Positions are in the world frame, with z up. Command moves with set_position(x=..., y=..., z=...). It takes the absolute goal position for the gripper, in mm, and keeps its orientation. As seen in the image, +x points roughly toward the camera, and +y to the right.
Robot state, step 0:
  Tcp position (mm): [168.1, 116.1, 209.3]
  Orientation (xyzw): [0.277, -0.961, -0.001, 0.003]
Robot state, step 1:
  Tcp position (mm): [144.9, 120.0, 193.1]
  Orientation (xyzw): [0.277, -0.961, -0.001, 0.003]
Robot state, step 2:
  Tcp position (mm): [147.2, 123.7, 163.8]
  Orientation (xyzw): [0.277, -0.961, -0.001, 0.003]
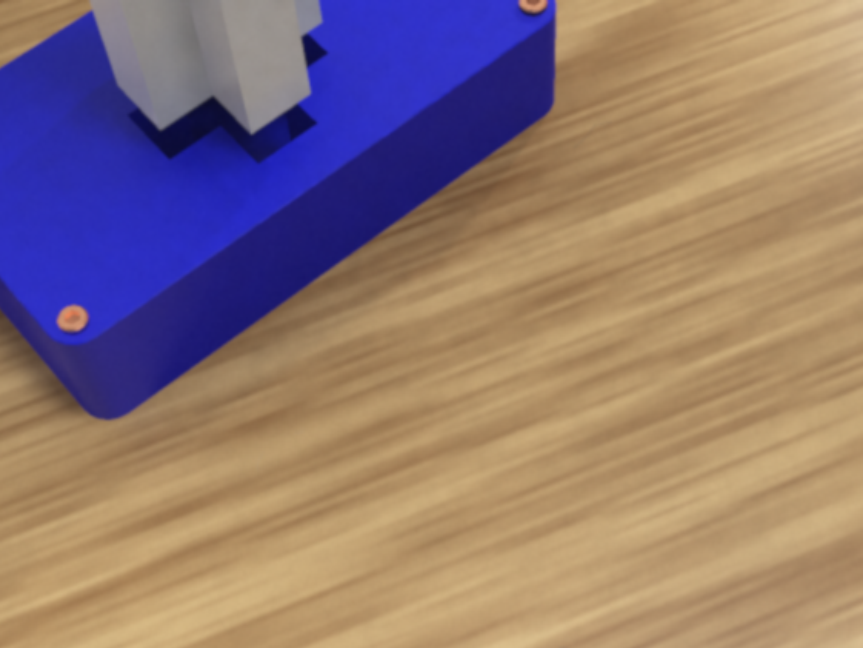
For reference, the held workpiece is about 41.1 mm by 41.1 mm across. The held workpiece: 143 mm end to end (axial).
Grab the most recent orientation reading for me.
[0.277, -0.961, -0.001, 0.003]
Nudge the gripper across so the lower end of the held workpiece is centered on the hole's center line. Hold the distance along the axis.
set_position(x=147.2, y=123.7, z=163.8)
